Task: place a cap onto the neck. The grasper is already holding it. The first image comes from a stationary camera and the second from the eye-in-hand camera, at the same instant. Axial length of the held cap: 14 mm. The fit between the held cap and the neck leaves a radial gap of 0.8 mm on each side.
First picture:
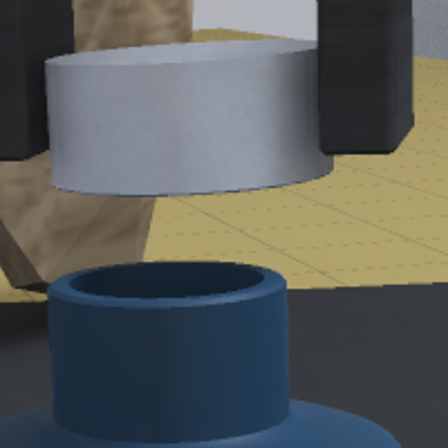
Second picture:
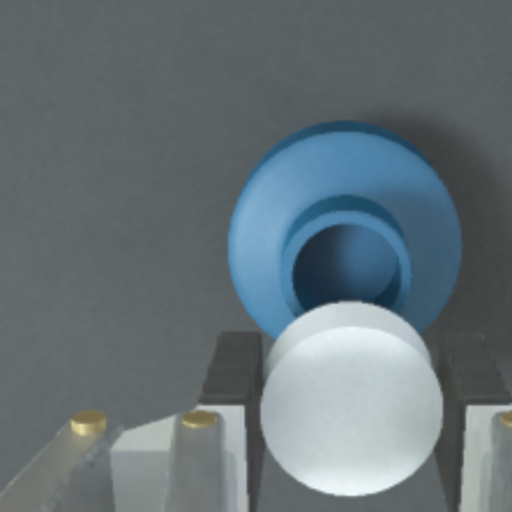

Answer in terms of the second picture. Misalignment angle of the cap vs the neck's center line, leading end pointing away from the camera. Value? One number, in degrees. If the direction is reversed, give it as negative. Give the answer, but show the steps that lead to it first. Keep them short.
Leading end at (348, 383)
10 mm back along its center line: (351, 405)
If it were straight, that would be at (350, 405)
The difference has a component of 0.2 px closer to the camera
At about 5.33 px/mm, that's 0.2 / 5.33 = 0.0 mm
Its tail end leans asin(0.0 / 10) = 0° that way
=> 0
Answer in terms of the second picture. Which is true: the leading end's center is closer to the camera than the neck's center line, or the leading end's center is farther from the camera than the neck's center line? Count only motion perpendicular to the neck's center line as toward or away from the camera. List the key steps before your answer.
The second picture: leading end at (348, 383), neck at (346, 277)
The first picture: leading end at (191, 176), neck at (165, 280)
Let g be the gap along the axis, d the offset away from the second picture's camera, and s the offset to the right in the second picture
s ≈ -1.0 mm
In the second picture it looks 19.0 mm out along the axis: 0.28 g + 0.96 d + 0.01 s = 19.0
In the first picture it looks 11.4 mm out along the axis: 0.98 g + 0.18 d + 0.02 s = 11.4
Solving: g = 8.5 mm, d = 17.3 mm
=> Farther
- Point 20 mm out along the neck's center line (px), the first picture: (159, 86)
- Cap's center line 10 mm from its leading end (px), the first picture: (187, 86)
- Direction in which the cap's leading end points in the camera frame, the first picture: [0.07, 0.98, 0.17]
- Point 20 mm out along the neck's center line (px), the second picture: (349, 312)
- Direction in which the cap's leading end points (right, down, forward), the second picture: [-0.01, -0.39, 0.92]
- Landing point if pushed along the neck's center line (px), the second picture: (347, 366)
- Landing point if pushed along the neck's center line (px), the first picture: (193, 252)
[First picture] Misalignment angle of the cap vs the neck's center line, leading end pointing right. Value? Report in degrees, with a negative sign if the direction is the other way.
1
